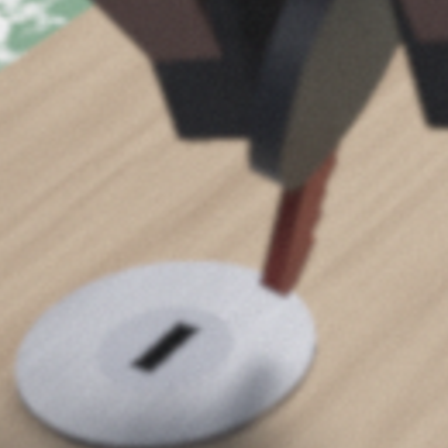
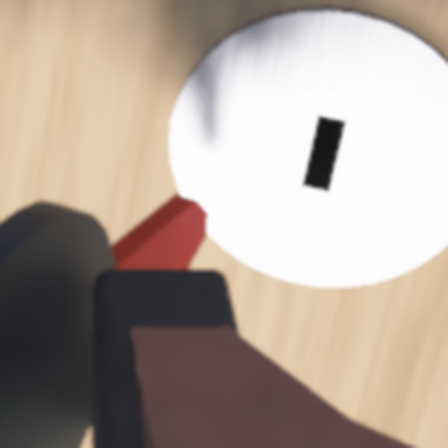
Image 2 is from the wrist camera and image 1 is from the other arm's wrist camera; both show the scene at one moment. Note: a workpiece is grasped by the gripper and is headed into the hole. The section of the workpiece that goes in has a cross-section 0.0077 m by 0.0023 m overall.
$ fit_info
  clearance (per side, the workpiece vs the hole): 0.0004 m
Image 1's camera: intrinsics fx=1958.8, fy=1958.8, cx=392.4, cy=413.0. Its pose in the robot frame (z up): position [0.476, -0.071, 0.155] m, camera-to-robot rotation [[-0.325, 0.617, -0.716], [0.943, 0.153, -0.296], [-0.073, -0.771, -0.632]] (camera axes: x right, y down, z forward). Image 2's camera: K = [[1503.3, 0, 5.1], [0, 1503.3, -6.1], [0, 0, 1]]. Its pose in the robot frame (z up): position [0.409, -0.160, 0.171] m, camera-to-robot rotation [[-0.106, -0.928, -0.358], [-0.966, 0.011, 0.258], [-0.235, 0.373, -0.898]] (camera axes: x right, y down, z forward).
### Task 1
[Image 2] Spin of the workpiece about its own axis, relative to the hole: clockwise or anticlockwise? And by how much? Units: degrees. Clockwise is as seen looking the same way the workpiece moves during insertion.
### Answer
anticlockwise, 7 degrees
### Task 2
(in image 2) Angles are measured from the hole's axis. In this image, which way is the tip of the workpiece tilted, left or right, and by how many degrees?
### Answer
Right, 20 degrees
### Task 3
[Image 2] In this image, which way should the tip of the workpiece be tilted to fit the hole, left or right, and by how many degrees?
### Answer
Left, 20 degrees
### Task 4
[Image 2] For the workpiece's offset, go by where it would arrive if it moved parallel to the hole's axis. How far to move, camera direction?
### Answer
6.2 mm toward the camera.
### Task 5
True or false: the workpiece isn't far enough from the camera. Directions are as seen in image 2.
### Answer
False
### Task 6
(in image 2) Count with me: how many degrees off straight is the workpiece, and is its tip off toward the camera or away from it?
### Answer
2 degrees, away from the camera.
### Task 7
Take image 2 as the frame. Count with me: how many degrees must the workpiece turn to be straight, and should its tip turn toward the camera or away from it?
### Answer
2 degrees, toward the camera.
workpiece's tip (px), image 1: (281, 287)
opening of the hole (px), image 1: (165, 347)
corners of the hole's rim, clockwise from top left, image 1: (127, 366), (178, 320), (202, 329), (151, 375)
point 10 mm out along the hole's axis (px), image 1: (150, 265)
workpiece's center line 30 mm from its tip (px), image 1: (339, 56)
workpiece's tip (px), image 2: (198, 220)
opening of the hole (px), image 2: (323, 153)
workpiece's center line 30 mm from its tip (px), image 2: (32, 361)
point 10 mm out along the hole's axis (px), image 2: (318, 204)
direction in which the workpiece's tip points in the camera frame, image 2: [0.55, -0.26, 0.79]
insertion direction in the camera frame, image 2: [0.24, -0.37, 0.90]
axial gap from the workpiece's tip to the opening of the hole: 6.5 mm
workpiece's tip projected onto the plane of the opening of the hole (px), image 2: (205, 187)
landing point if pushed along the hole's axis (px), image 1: (289, 340)
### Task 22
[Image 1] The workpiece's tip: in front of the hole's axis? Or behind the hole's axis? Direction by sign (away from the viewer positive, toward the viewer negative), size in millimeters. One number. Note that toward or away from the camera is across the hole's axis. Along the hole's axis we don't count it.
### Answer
-2.0
